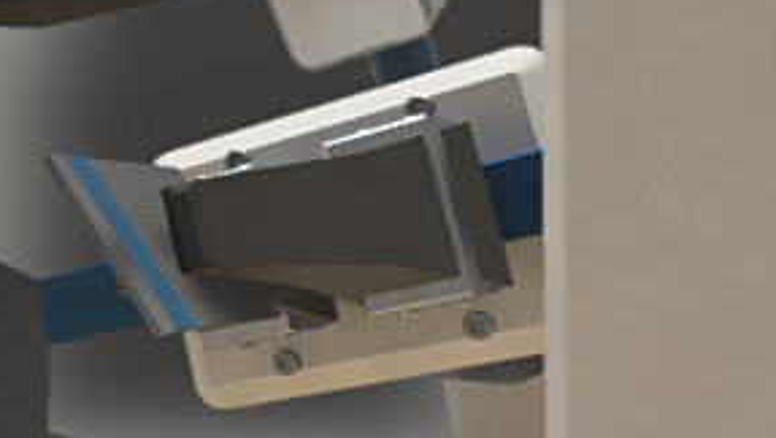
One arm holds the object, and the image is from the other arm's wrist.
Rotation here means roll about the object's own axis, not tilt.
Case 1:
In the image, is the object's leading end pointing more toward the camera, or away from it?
Toward

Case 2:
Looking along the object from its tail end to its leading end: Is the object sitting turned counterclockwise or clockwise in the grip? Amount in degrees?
Clockwise, 22°

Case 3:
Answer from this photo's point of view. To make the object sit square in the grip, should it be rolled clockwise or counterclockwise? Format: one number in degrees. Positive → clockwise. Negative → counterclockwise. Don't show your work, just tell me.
+22

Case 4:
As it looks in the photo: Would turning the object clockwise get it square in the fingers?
Yes
